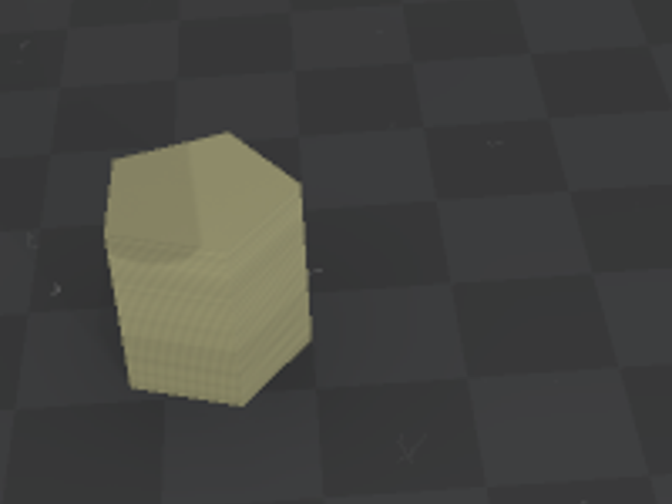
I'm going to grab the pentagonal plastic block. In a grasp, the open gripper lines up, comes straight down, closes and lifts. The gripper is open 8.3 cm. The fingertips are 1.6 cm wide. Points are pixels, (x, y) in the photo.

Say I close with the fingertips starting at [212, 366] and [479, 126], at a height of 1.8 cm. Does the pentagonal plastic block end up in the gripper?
No
